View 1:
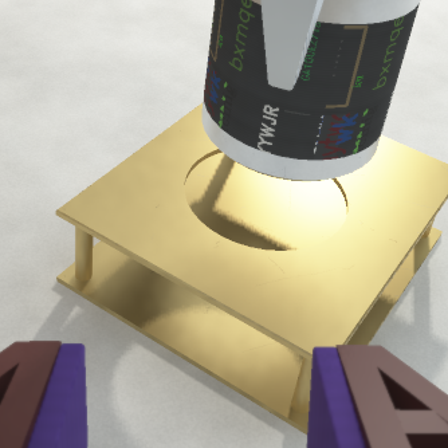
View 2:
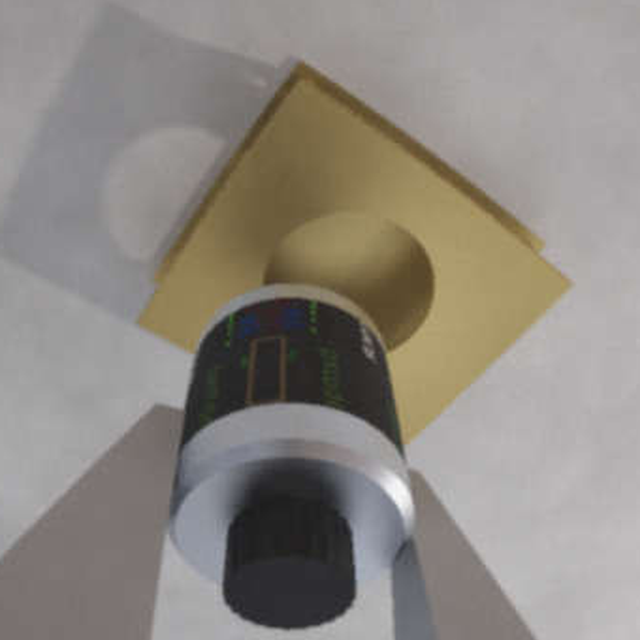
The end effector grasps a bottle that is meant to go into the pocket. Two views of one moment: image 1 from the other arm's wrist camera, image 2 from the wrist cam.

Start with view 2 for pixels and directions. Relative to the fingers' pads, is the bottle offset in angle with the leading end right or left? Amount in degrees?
0 degrees
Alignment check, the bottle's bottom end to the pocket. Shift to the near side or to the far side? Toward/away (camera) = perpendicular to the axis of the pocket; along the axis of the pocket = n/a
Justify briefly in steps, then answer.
View 2: leading end at (290, 362), pocket at (349, 291)
View 1: leading end at (288, 130), pocket at (266, 192)
Let g be the gap along the axis, d the offset away from view 2's camera, and s the offset to the right in view 2
s ≈ -15.9 mm
In view 2 it looks 14.2 mm out along the axis: 0.5 g + 0.86 d + 0.07 s = 14.2
In view 1 it looks 16.3 mm out along the axis: 0.78 g + 0.17 d + 0.6 s = 16.3
Solving: g = 33.5 mm, d = -1.7 mm
Answer: far side
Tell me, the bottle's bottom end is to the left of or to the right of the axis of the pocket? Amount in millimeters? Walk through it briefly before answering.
Leading end at (290, 362), pocket at (349, 291)
Gap along the axis ≈ 33.6 mm
Pushed straight in, it lands at (290, 289)
Its miss has a component of 58.2 px left
Scale that way ≈ 3.66 px/mm
Offset = 58.2 / 3.66 = 15.9 mm
Answer: 15.9 mm left
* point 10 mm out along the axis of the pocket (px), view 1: (271, 165)
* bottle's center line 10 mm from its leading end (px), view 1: (295, 96)
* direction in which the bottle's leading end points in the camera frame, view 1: [-0.10, 0.79, 0.61]
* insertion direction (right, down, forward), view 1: [-0.10, 0.79, 0.61]
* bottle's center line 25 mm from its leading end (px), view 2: (290, 435)
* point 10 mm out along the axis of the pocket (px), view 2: (352, 310)
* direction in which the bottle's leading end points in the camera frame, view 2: [0.00, -0.65, 0.76]
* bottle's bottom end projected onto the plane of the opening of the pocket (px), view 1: (268, 230)
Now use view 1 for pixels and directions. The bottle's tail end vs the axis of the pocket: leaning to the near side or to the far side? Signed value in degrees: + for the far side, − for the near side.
0
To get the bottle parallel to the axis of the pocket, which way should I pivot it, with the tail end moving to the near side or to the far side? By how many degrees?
0 degrees
